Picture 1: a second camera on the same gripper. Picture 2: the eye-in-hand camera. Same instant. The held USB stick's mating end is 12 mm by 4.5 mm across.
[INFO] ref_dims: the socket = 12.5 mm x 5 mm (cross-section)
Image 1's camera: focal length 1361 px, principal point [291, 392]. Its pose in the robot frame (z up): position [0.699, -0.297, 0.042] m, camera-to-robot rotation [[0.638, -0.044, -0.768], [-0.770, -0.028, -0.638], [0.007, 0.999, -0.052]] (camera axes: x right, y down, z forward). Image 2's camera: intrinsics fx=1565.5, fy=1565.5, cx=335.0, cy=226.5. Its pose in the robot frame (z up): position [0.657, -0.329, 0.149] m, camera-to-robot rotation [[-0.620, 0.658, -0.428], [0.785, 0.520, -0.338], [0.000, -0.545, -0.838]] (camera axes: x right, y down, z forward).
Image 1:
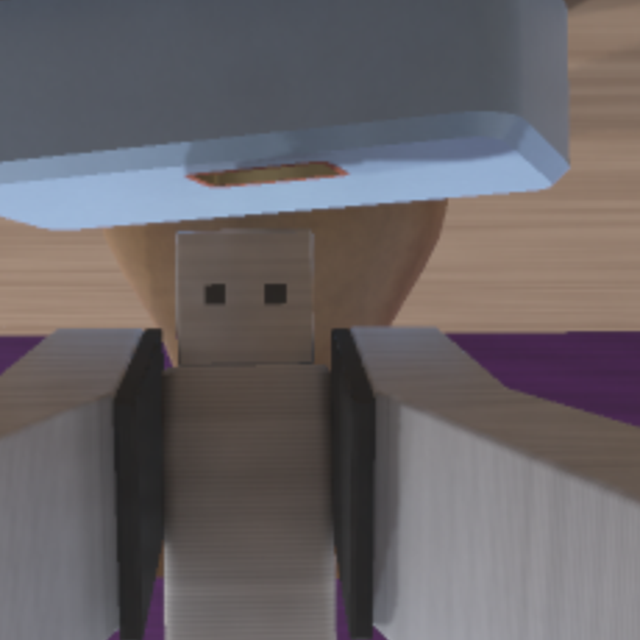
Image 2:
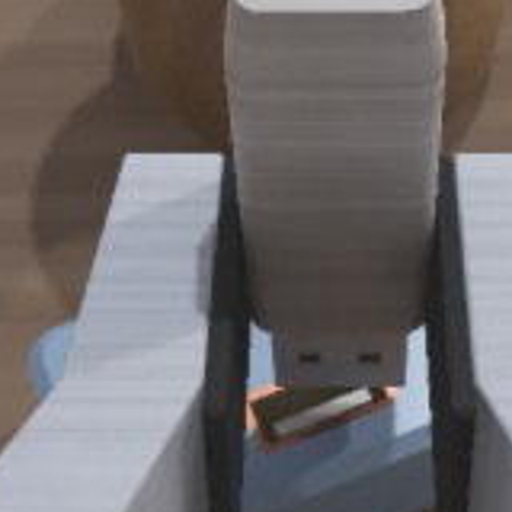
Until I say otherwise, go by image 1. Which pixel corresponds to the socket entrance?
[266, 175]
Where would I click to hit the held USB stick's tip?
[244, 233]
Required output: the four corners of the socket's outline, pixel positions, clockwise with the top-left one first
[191, 175], [321, 163], [342, 174], [215, 186]
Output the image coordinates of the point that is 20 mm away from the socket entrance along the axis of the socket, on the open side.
[268, 399]
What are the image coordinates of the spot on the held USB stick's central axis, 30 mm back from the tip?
[249, 570]
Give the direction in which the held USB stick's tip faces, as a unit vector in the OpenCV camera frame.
[-0.02, -1.00, 0.03]
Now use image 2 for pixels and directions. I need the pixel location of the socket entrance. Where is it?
[318, 400]
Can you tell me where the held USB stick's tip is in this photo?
[340, 367]
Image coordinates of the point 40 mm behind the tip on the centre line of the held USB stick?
[335, 91]
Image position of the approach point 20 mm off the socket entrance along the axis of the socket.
[316, 291]
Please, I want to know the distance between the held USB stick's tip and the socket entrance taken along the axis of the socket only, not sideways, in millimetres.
5.1 mm
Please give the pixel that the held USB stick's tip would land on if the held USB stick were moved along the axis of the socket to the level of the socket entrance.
[340, 392]
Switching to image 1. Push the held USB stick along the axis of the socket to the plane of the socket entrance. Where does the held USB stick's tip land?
[244, 176]
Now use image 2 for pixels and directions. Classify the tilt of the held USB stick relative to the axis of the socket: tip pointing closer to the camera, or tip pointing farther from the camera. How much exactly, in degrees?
Closer, 1 degree
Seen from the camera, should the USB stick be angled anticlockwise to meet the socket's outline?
Yes
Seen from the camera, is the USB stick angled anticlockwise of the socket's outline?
No
